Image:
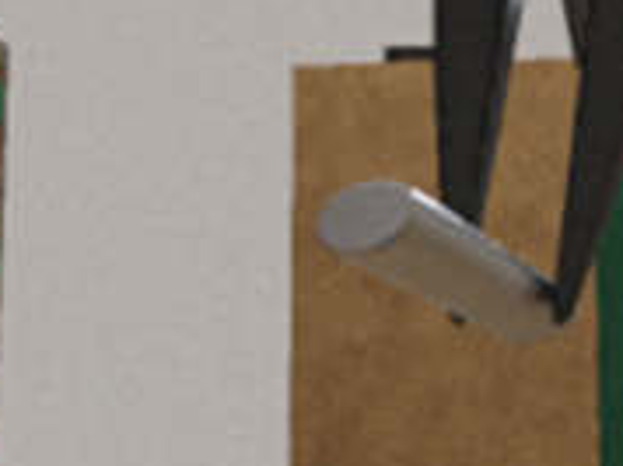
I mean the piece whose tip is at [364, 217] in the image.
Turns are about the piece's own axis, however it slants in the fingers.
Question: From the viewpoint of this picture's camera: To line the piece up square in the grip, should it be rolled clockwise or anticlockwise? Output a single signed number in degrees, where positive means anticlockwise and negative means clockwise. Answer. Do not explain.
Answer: -15
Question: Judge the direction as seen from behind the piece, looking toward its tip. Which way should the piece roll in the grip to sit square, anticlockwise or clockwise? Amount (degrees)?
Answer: anticlockwise, 15°
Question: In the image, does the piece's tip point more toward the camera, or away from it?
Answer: toward
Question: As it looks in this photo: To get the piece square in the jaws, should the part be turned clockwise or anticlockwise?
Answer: clockwise
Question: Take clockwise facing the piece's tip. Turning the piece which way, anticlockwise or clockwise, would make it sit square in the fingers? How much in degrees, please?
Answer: clockwise, 15°
